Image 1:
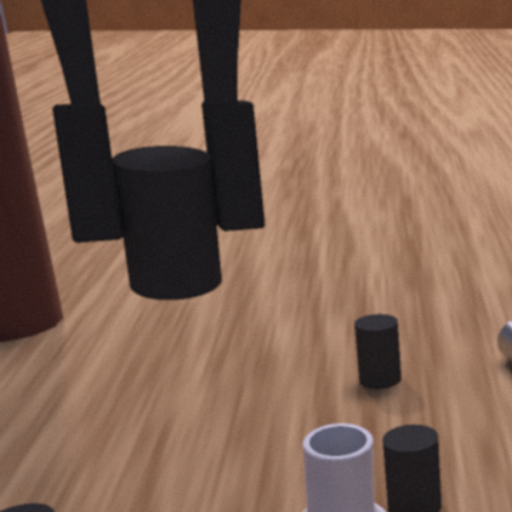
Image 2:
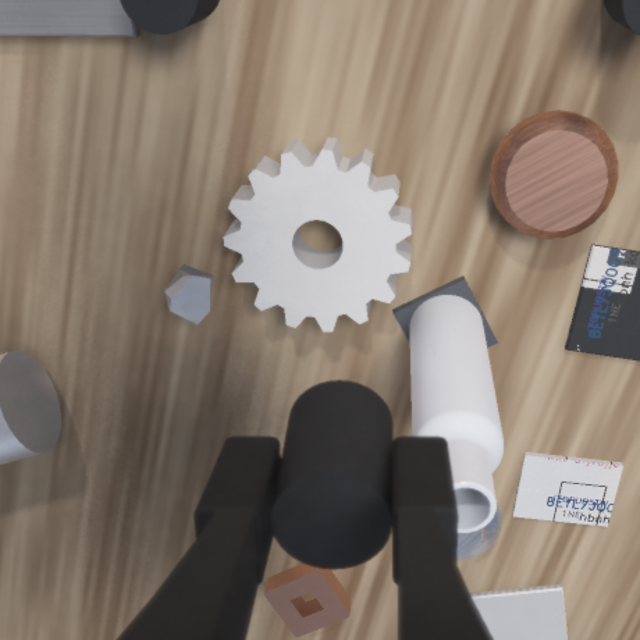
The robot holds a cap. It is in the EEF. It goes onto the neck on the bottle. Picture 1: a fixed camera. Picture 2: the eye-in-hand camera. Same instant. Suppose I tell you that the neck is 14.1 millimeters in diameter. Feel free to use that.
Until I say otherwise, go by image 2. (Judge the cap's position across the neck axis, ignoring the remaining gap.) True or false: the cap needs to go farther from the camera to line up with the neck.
True
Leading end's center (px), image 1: (176, 283)
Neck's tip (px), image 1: (338, 440)
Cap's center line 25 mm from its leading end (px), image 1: (163, 171)
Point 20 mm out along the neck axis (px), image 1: (334, 354)
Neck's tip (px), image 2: (464, 508)
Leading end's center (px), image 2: (340, 424)
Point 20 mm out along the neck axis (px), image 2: (470, 570)
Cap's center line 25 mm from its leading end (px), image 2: (332, 512)
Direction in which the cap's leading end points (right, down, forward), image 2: [0.01, -0.52, 0.85]
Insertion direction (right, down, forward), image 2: [0.00, -0.52, 0.85]
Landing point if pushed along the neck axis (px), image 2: (346, 361)
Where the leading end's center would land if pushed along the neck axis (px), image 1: (187, 377)
